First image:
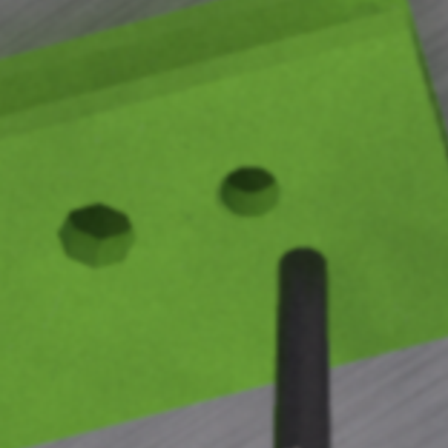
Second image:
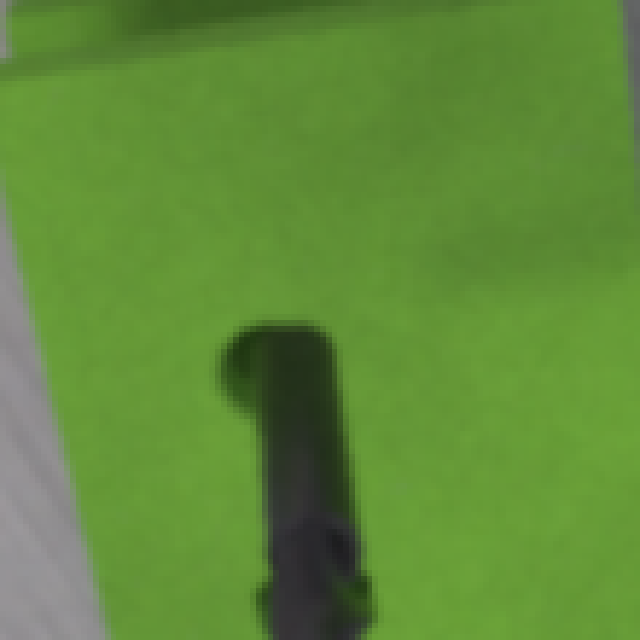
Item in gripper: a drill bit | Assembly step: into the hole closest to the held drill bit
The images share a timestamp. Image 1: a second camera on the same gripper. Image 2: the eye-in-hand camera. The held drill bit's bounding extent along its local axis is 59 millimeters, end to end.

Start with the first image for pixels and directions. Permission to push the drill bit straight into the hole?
No. Swing the drill bit's back end 4° toward the viewer, pivoting on its leading end. Shift the drill bit 5.9 mm to the left and 1.0 mm toward the viewer. Then push it straight in.
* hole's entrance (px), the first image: (250, 194)
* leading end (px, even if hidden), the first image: (302, 263)
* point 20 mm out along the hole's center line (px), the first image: (244, 317)
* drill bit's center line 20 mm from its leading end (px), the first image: (302, 416)
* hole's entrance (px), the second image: (271, 373)
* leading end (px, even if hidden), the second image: (294, 357)
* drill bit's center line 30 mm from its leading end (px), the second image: (318, 592)
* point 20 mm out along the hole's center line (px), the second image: (262, 506)
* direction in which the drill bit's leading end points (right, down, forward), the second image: [-0.06, -0.52, 0.85]
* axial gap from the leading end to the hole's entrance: 10.5 mm
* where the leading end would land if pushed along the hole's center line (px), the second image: (297, 294)
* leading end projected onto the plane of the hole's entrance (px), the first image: (301, 202)
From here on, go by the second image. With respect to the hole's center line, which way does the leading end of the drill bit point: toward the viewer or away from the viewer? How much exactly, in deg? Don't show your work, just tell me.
toward, 1°
